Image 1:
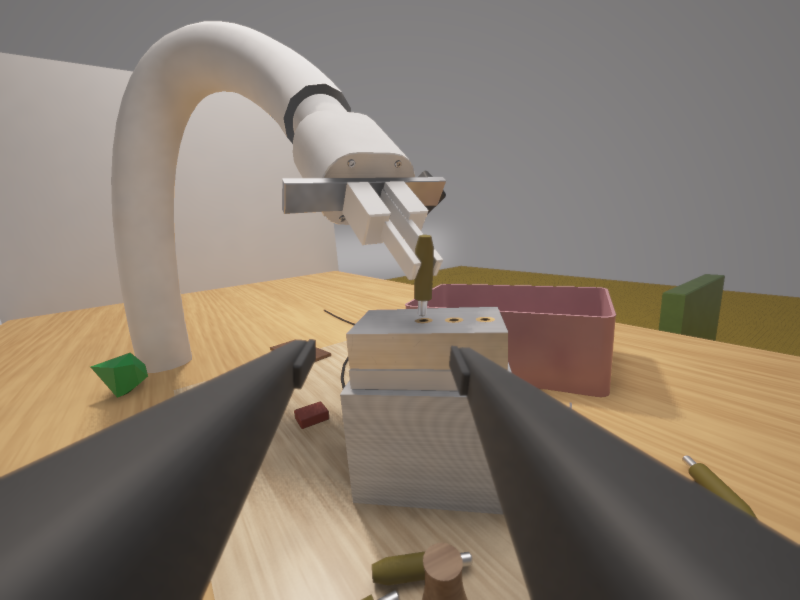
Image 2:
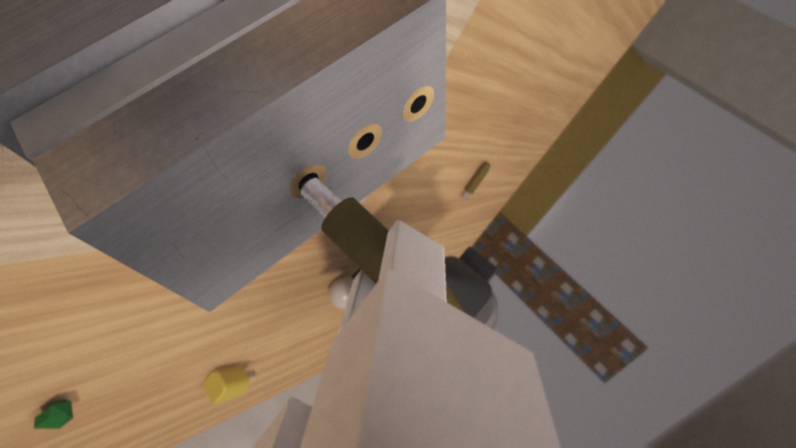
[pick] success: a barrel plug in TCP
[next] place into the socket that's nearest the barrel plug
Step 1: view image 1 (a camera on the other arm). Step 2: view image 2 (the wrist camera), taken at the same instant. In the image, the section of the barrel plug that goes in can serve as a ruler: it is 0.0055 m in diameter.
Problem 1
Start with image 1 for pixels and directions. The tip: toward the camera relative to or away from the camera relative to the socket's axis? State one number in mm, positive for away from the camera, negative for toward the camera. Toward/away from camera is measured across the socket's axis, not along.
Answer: 3

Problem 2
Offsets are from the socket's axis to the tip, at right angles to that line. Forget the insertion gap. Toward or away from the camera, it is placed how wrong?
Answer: Too far away from the camera

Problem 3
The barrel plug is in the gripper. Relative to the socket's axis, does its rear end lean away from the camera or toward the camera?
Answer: toward

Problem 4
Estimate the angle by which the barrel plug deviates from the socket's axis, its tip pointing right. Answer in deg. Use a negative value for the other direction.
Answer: -5

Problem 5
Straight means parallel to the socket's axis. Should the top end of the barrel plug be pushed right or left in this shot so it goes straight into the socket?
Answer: Left.

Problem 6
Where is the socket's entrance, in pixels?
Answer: (423, 320)

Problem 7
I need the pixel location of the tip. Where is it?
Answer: (422, 315)

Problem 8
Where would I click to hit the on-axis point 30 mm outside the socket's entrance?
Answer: (420, 270)

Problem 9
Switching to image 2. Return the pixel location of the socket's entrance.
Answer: (308, 181)

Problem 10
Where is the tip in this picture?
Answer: (307, 184)

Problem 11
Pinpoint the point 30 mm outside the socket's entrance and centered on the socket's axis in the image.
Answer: (382, 267)

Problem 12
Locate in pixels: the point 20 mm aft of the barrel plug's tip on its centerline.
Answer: (365, 240)

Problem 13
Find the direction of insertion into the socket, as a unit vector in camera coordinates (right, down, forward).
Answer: [-0.63, -0.67, 0.40]

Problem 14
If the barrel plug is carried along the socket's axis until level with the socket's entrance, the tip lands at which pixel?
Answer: (301, 177)

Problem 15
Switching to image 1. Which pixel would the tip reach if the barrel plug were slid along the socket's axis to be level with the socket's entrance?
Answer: (422, 319)

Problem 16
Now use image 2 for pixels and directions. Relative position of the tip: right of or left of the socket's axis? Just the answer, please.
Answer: left

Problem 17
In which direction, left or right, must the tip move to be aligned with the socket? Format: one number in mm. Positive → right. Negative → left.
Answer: 1

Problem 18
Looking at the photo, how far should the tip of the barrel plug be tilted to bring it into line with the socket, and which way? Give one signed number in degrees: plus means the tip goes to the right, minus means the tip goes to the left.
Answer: 5°

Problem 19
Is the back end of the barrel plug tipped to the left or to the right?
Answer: right
